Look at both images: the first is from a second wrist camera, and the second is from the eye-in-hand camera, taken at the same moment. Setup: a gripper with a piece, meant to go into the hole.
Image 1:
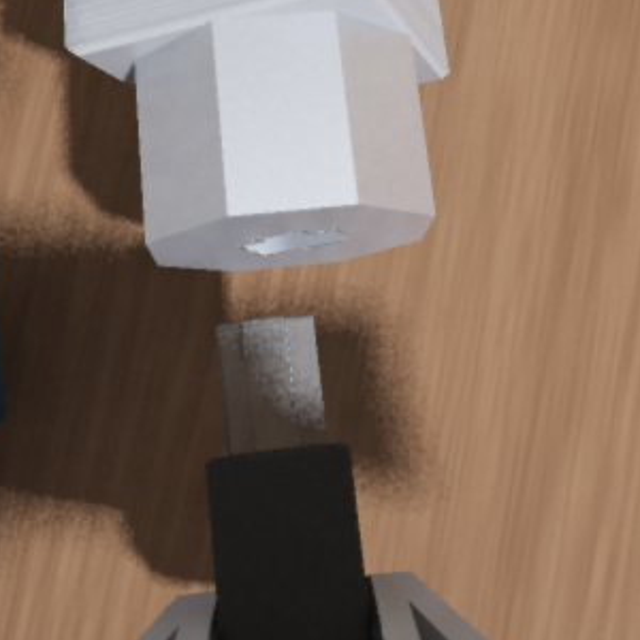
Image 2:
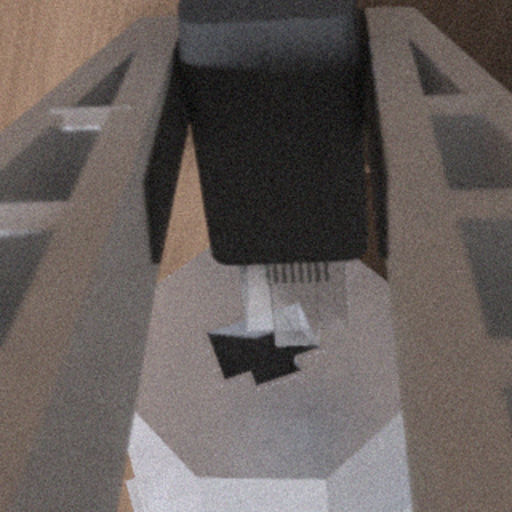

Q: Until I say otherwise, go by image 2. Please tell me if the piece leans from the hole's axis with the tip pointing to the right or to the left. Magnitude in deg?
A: 0 deg

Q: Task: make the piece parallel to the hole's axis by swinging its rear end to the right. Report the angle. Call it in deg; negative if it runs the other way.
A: 0

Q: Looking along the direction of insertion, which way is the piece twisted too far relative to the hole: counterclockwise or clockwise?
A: clockwise

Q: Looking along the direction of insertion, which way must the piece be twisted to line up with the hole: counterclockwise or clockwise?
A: counterclockwise

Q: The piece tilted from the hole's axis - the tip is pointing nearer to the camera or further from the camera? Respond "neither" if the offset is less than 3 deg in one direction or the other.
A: neither

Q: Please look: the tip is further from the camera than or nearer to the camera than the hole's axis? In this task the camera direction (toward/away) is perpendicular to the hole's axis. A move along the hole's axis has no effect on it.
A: nearer
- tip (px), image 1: (265, 323)
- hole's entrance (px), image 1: (297, 242)
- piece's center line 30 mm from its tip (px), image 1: (292, 586)
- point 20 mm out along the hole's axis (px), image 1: (313, 403)
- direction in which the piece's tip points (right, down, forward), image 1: [-0.12, -0.96, 0.27]
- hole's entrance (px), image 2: (262, 340)
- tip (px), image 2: (297, 307)
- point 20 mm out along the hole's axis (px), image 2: (250, 233)
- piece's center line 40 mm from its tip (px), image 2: (272, 39)
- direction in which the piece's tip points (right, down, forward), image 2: [0.08, 0.79, 0.61]
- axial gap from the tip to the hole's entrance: 10.1 mm
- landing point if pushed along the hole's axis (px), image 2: (302, 359)
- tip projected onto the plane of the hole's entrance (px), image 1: (258, 242)
